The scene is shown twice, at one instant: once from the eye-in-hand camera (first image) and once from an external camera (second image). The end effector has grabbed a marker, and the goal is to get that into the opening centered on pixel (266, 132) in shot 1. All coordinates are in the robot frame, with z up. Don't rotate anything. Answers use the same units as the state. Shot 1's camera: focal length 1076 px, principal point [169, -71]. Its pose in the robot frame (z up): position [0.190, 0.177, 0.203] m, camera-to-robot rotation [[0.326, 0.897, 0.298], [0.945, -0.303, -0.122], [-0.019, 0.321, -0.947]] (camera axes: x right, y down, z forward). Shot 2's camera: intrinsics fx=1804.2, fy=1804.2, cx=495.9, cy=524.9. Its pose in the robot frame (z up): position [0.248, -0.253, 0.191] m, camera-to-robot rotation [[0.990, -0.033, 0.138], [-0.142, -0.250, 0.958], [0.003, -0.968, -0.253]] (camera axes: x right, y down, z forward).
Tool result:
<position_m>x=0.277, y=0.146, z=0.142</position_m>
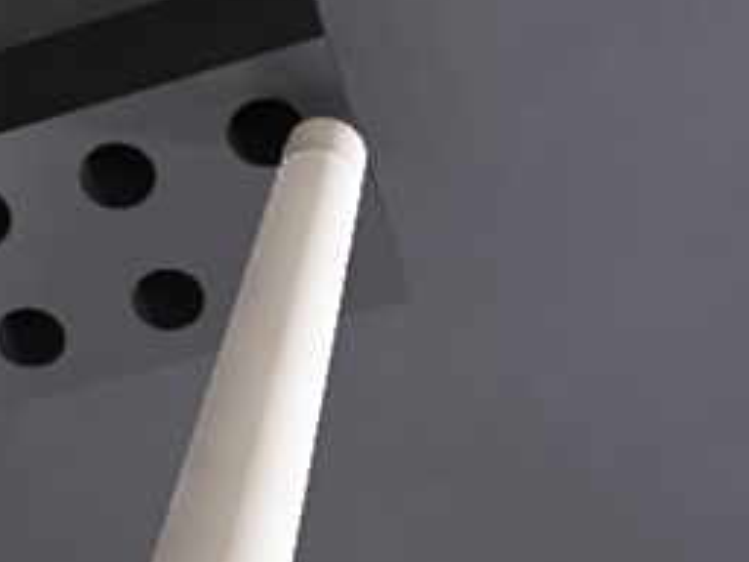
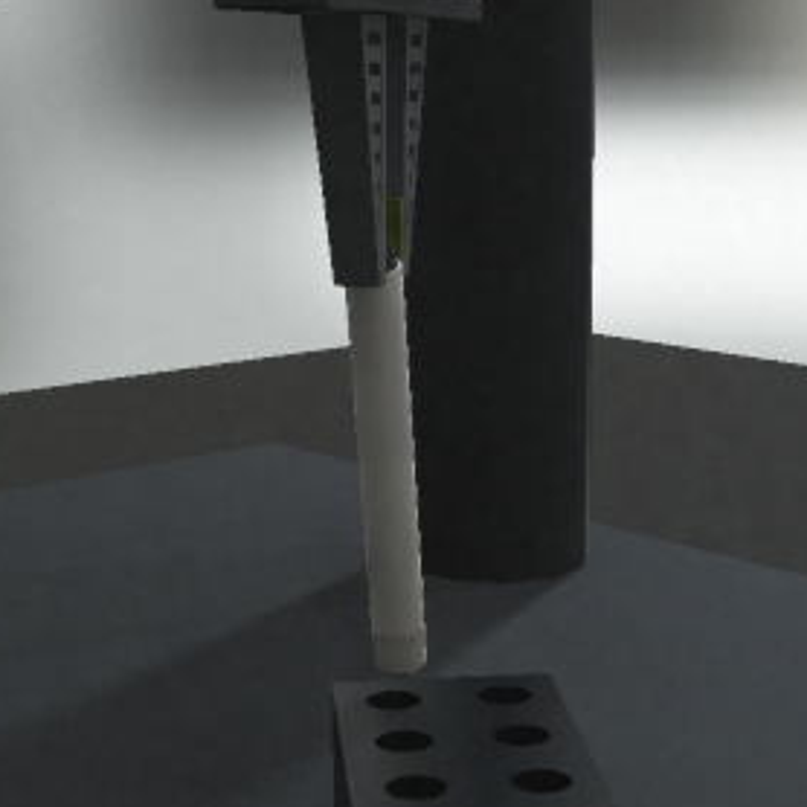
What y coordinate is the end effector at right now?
0.146
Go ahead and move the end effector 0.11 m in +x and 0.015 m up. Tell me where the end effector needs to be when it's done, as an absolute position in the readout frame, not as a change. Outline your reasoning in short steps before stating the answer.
Now at x=0.277, y=0.146, z=0.142
Move by x=0.110, y=0.000, z=0.015
x: 0.277 + 0.110 = 0.387
y: 0.146 + 0.000 = 0.146
z: 0.142 + 0.015 = 0.157
=> x=0.387, y=0.146, z=0.157
